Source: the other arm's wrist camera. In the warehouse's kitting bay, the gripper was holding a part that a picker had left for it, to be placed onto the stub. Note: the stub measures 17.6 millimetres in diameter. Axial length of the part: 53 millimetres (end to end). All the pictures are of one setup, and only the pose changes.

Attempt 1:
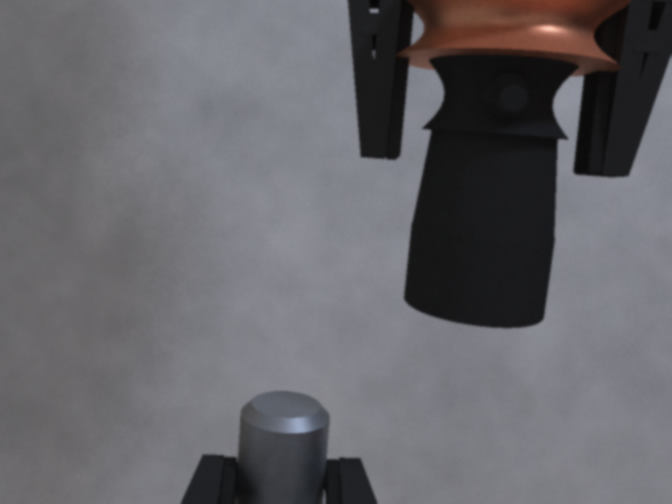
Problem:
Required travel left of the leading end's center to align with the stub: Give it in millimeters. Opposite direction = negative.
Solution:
32.9
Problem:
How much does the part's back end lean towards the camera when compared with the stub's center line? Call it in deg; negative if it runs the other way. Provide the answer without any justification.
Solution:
2

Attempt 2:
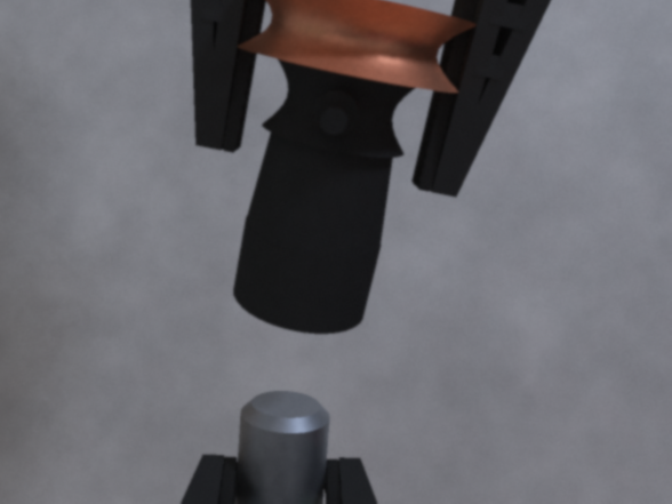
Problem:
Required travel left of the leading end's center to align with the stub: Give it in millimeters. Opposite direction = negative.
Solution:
1.0
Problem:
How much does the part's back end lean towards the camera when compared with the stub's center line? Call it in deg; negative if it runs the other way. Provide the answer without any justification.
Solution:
11
